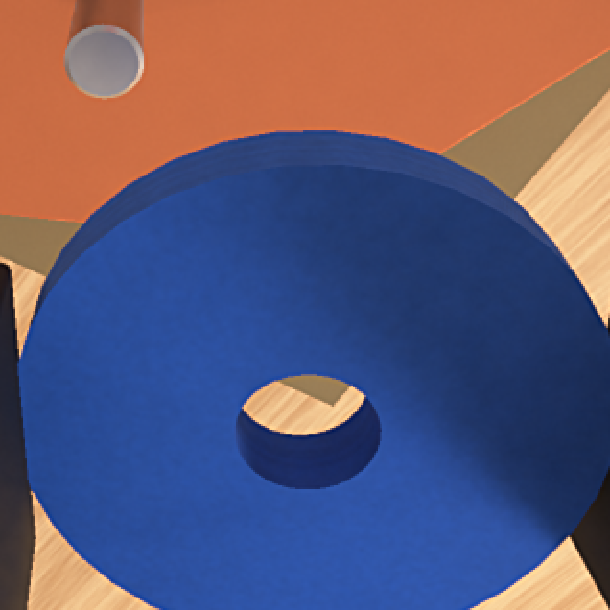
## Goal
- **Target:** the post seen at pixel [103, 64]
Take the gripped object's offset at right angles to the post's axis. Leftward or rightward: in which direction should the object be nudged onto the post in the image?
Leftward
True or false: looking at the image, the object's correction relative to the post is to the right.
False
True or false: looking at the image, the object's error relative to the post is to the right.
True
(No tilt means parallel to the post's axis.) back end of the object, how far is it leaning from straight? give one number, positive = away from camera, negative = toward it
-4°
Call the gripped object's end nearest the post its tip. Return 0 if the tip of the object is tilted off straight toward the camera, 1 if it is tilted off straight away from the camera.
1
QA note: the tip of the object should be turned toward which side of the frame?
Left
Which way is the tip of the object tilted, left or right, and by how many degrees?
Right, 3 degrees
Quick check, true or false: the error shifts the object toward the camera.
False
